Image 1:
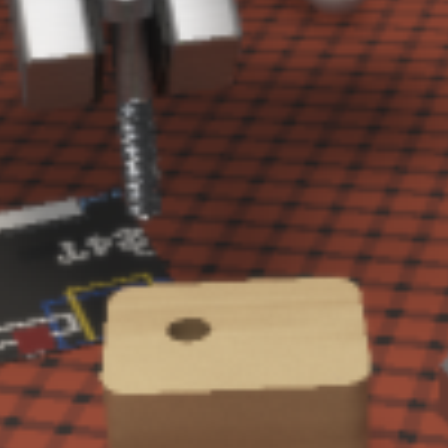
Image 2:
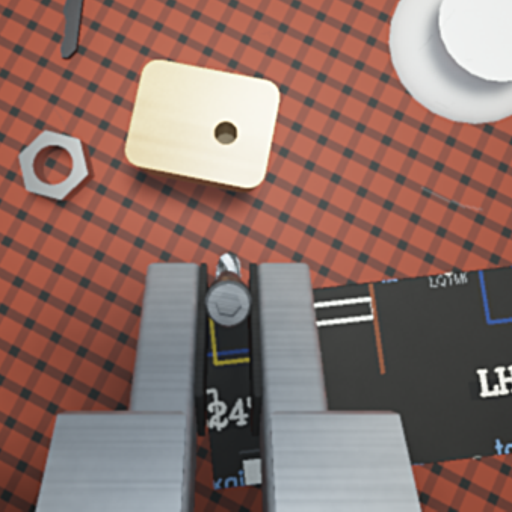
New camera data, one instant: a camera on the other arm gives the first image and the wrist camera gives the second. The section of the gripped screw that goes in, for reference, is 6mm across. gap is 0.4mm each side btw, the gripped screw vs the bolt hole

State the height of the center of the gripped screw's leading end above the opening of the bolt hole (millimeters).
1.8
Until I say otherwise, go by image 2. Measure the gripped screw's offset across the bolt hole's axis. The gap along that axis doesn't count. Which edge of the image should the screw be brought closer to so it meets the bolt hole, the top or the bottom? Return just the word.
top
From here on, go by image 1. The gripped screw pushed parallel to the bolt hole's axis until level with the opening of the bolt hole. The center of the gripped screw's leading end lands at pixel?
(145, 221)
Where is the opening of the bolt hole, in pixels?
(189, 329)
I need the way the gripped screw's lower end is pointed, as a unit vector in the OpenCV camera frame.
[0.08, 0.88, 0.47]
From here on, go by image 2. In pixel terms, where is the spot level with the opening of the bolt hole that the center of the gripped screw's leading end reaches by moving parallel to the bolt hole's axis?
(228, 264)
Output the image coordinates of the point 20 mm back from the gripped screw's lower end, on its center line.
(228, 283)
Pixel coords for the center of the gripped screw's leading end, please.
(228, 264)
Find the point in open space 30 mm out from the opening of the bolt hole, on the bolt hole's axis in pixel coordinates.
(226, 111)
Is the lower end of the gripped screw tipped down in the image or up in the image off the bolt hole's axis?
up
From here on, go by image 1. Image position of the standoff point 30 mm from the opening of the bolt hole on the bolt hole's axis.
(176, 146)
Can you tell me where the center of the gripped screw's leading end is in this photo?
(144, 212)
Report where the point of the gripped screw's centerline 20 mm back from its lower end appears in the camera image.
(133, 94)
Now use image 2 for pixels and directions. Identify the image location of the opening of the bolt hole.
(225, 132)
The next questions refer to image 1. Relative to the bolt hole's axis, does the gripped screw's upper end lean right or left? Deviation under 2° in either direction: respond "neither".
neither
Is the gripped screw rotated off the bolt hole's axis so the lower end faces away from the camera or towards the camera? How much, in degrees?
7° towards
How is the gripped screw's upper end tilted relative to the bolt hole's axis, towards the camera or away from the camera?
away
